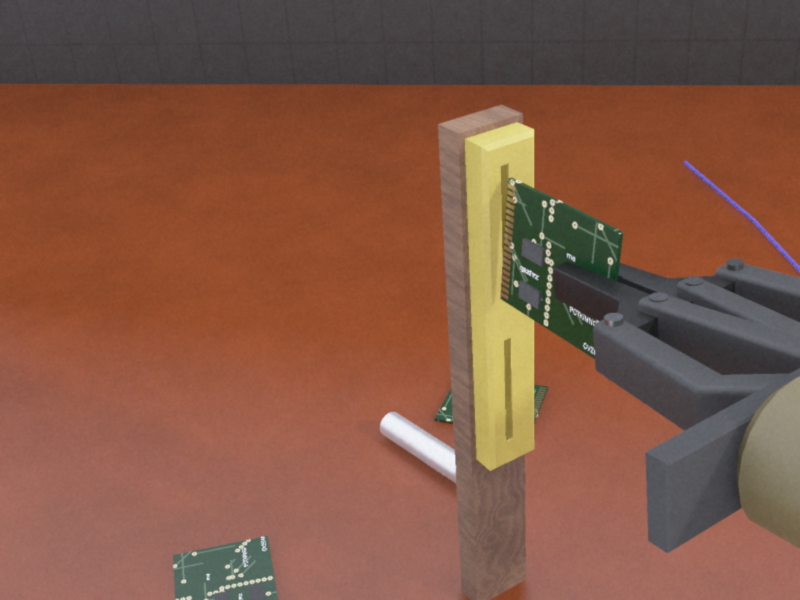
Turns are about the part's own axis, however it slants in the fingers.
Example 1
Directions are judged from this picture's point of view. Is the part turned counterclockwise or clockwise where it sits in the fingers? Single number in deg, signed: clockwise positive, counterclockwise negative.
5
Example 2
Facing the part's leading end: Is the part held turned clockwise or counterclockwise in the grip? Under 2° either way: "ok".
counterclockwise
